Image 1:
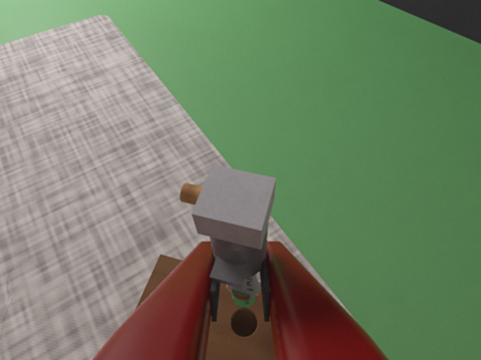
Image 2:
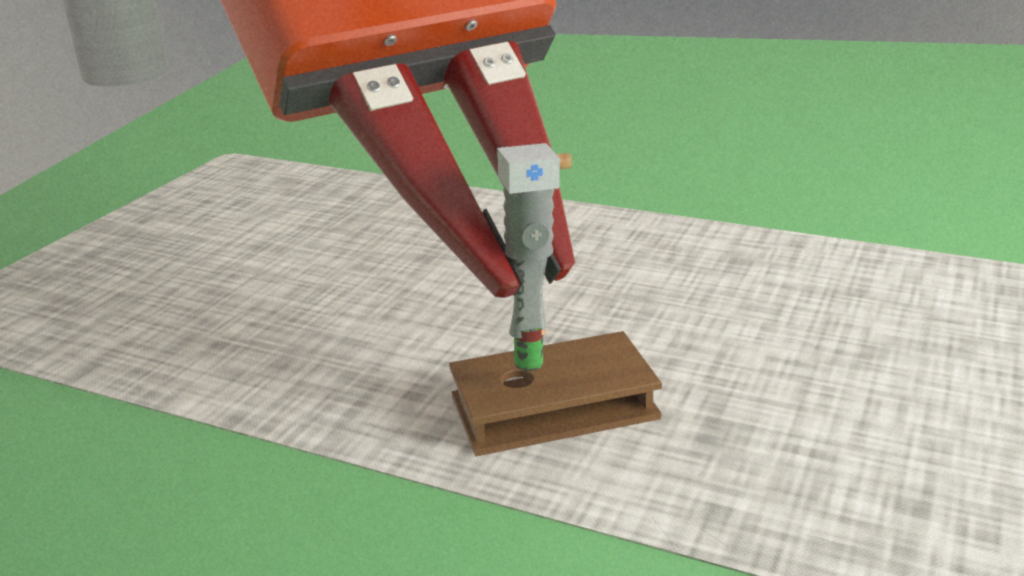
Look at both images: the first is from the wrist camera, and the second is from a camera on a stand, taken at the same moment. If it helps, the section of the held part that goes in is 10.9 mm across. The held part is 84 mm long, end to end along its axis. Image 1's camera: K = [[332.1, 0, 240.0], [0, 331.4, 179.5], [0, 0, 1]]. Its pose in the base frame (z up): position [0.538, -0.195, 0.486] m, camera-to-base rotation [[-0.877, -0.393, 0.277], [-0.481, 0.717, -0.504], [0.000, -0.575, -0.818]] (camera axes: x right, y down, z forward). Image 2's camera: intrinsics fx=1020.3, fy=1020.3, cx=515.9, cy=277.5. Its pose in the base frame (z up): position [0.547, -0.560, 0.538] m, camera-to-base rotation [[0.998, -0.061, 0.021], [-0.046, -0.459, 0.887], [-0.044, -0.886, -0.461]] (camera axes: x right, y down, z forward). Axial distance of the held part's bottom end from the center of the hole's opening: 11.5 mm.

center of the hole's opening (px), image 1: (244, 322)
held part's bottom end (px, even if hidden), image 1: (244, 295)
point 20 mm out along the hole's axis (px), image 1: (244, 311)
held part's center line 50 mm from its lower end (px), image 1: (240, 250)
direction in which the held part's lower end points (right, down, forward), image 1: [0.04, 0.58, 0.81]
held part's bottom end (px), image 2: (528, 363)
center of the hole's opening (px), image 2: (517, 378)
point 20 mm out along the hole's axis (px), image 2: (515, 334)
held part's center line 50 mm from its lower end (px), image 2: (528, 243)
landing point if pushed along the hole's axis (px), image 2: (529, 389)
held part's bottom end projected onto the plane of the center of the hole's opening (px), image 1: (244, 302)
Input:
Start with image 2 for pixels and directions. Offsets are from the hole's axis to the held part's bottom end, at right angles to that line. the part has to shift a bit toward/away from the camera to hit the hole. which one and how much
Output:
away, 8 mm
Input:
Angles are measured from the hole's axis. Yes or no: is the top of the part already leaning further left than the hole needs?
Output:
no
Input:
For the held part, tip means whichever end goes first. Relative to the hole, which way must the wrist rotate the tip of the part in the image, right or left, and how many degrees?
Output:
Right, 2.1 degrees
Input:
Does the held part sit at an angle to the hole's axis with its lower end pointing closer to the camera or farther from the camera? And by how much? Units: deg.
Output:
closer, 0.5°
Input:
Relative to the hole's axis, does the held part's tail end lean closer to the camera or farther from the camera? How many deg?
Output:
farther, 0.5°
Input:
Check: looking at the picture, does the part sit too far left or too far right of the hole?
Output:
Too far right
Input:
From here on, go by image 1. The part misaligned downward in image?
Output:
No
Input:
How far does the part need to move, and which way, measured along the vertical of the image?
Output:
9 mm toward the bottom
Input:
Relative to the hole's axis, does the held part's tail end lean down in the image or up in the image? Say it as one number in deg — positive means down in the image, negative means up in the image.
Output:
-0.6
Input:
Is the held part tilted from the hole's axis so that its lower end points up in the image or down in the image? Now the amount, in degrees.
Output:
down, 0.6°
